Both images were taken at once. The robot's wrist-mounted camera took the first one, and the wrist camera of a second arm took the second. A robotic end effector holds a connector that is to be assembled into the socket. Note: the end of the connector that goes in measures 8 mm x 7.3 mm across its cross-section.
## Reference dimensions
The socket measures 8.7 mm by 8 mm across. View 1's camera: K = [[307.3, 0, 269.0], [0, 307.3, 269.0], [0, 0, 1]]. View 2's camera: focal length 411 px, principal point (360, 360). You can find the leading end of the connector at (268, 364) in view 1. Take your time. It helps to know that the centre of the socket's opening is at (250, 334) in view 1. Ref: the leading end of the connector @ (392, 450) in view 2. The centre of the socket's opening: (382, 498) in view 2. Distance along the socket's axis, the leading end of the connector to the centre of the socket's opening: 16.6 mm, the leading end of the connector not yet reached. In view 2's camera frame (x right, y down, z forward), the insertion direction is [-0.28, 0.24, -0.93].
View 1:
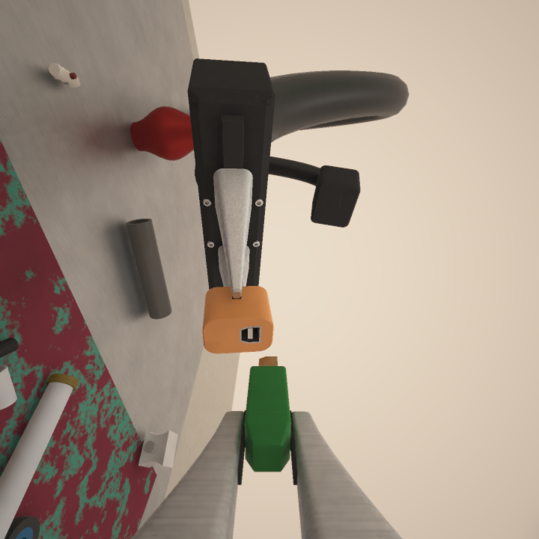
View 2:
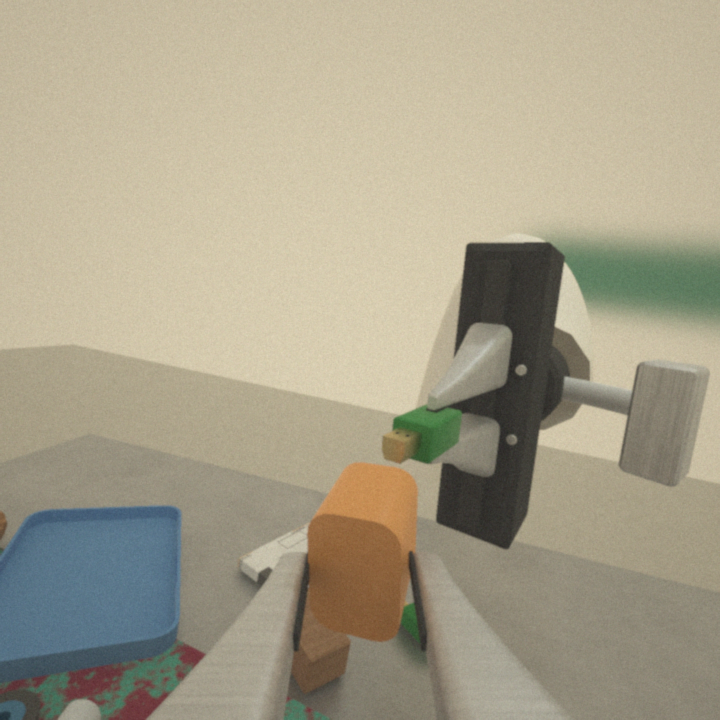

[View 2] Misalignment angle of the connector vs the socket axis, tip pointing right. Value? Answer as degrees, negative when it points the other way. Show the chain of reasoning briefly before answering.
Tip at (392, 450)
30 mm back along its center line: (432, 428)
If it were straight, that would be at (409, 414)
The difference has a component of 27.3 px right
At about 2.77 px/mm, that's 27.3 / 2.77 = 9.9 mm
Its back end leans asin(9.9 / 30) = 19° that way, so its tip points left
=> -19

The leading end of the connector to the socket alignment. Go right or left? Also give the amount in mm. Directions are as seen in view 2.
2.6 mm right

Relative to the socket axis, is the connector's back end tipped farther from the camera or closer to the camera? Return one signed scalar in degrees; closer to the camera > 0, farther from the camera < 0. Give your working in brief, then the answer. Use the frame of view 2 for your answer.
Tip at (392, 450)
30 mm back along its center line: (432, 428)
If it were straight, that would be at (409, 414)
The difference has a component of 1.4 px farther from the camera
At about 2.5 px/mm, that's 1.4 / 2.5 = 0.6 mm
Its back end leans asin(0.6 / 30) = 1° that way, so its tip points closer to the camera
=> -1

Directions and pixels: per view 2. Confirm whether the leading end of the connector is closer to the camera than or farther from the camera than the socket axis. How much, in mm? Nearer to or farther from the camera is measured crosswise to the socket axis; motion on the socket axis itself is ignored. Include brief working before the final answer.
View 2: tip at (392, 450), socket at (382, 498)
View 1: tip at (268, 364), socket at (250, 334)
Let g be the gap along the axis, d the offset away from view 2's camera, and s the offset to the right in view 2
s ≈ -2.6 mm
In view 2 it looks 14.1 mm out along the axis: 0.58 g - 0.82 d - 0.02 s = 14.1
In view 1 it looks 12.5 mm out along the axis: 0.71 g + 0.18 d - 0.69 s = 12.5
Solving: g = 16.5 mm, d = -5.5 mm
=> 5.5 mm closer
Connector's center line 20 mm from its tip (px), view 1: (267, 397)
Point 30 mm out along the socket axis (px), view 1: (255, 394)
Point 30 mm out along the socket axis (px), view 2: (402, 449)
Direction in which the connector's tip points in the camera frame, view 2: [-0.55, 0.09, -0.83]
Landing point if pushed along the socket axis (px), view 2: (380, 478)
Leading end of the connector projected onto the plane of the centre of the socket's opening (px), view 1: (263, 335)

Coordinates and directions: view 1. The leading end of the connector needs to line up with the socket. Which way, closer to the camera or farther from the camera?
Closer

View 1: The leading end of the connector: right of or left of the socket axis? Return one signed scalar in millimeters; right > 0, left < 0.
6.0
